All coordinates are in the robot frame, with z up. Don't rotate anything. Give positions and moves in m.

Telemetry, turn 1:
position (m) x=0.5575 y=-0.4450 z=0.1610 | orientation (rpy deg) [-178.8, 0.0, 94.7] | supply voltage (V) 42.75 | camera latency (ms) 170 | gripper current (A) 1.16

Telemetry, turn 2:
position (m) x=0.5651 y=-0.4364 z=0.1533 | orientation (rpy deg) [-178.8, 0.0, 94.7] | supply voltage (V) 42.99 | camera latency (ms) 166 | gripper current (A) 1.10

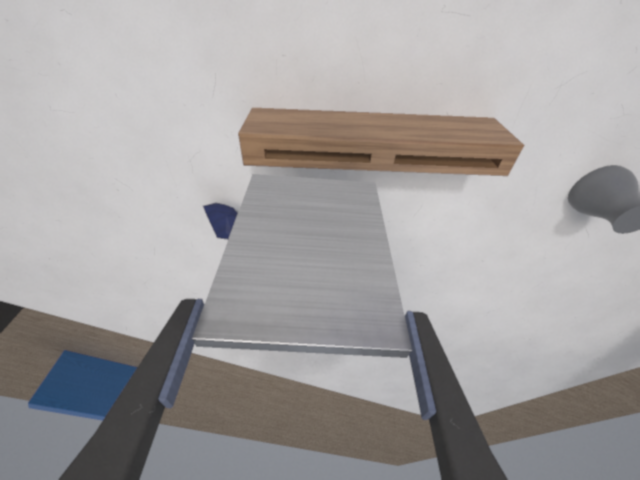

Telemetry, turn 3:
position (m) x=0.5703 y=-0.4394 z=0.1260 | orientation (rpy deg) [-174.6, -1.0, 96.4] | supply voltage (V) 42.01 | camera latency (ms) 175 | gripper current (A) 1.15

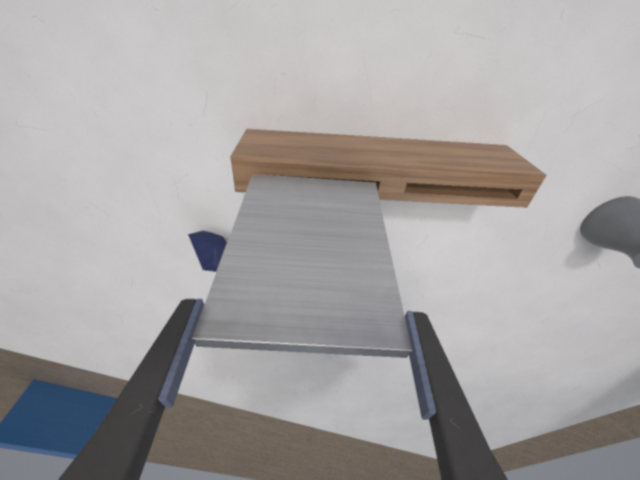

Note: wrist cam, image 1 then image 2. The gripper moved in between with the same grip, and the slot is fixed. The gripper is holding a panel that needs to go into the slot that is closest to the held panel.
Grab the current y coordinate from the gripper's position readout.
-0.4394

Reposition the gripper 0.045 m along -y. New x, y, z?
x=0.5703 y=-0.4844 z=0.1260
